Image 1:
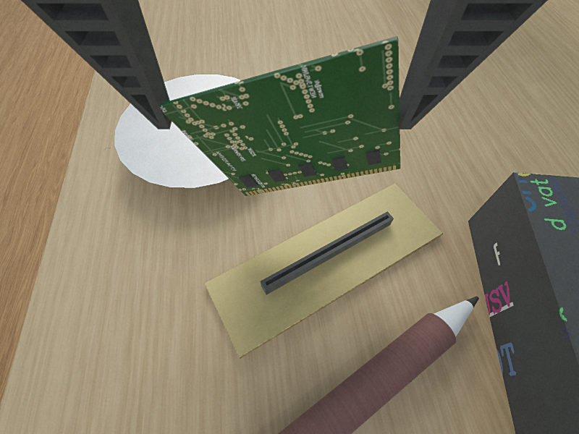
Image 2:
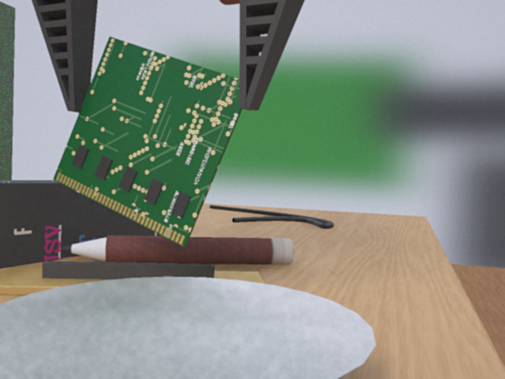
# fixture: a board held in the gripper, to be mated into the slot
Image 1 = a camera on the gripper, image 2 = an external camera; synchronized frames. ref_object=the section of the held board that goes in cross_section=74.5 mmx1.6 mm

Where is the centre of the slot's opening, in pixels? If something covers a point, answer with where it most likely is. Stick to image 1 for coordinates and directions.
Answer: (330, 248)

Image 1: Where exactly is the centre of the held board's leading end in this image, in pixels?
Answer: (318, 182)

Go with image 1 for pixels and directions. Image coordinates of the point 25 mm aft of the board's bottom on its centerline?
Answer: (304, 154)

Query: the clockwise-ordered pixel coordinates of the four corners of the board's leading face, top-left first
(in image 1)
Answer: (248, 192), (396, 166), (396, 169), (248, 195)

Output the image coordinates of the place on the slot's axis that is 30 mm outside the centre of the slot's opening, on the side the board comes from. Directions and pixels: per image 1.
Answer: (339, 217)

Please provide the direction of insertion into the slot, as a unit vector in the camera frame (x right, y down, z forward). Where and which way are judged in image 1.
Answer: [0.00, 0.53, 0.85]

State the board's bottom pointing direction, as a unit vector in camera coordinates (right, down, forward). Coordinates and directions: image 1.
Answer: [0.31, 0.38, 0.87]

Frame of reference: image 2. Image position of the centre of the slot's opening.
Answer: (130, 263)

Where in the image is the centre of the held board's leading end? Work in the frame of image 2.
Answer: (114, 210)

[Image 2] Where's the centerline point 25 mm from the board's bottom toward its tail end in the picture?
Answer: (137, 155)

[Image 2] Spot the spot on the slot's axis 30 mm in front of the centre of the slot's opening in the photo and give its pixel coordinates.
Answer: (132, 199)

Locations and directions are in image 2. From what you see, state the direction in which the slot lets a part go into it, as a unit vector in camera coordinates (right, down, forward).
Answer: [-0.04, 1.00, 0.04]

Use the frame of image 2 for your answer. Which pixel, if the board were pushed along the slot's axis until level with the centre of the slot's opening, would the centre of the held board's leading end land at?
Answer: (113, 273)

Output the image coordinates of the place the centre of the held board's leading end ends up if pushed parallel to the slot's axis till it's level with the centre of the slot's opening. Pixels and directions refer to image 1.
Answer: (313, 211)

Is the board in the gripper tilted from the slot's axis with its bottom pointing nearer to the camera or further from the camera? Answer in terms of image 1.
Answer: further

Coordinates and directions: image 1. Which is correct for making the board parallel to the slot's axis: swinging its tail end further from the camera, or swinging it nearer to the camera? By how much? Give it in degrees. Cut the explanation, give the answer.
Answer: 13° further

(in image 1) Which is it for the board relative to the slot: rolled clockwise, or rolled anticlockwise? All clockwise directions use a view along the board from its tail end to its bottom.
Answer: clockwise

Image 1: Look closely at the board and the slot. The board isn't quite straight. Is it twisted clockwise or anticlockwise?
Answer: clockwise

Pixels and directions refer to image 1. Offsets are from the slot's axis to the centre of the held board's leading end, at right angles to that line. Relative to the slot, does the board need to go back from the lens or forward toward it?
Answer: Forward toward the lens, 19 mm.

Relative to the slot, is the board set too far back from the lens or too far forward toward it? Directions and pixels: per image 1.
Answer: Too far back from the lens, 19 mm.

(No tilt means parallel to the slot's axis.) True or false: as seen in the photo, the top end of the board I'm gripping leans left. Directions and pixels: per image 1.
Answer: True

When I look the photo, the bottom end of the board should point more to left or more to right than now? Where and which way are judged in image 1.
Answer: left

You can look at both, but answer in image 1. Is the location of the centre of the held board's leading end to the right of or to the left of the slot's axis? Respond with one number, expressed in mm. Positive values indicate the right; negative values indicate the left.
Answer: -12

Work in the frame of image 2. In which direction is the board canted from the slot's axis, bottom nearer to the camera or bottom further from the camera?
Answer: further

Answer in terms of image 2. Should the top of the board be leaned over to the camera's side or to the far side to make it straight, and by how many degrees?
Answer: To the far side, 5 degrees.

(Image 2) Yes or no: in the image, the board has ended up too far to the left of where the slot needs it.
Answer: Yes

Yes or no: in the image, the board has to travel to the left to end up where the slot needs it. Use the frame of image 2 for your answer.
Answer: No
